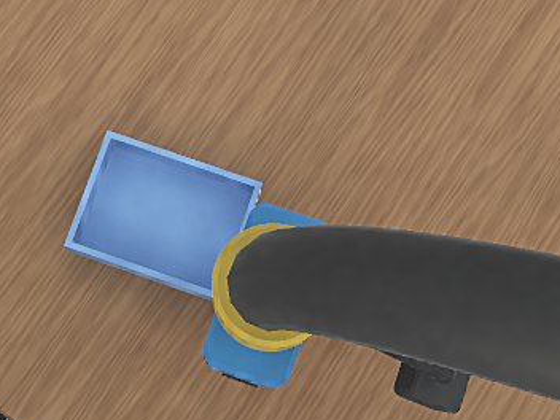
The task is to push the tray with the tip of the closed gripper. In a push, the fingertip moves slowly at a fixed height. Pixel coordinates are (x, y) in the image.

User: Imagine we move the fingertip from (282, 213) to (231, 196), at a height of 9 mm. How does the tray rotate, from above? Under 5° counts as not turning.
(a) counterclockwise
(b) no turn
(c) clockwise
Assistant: a
